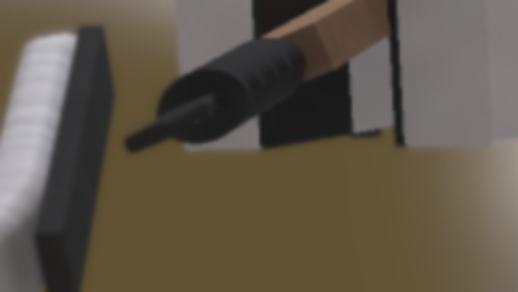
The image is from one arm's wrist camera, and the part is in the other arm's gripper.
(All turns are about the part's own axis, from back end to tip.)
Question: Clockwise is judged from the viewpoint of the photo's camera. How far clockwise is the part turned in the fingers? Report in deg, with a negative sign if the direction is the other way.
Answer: -17

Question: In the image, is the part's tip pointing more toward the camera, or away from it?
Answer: toward
